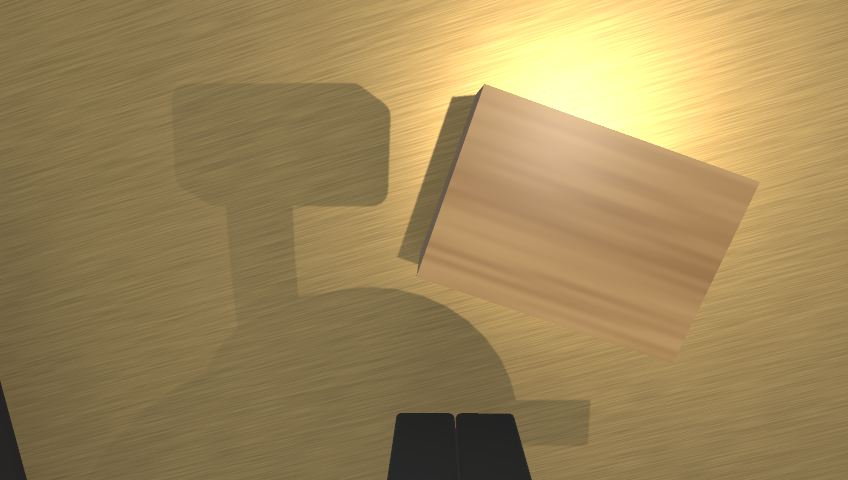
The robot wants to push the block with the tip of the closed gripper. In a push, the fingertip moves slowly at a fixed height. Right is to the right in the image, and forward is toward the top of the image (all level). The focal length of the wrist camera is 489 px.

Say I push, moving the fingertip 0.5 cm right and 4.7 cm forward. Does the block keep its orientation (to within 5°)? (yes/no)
no

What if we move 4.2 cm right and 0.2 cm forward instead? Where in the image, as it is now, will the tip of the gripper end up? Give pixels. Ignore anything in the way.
[638, 424]
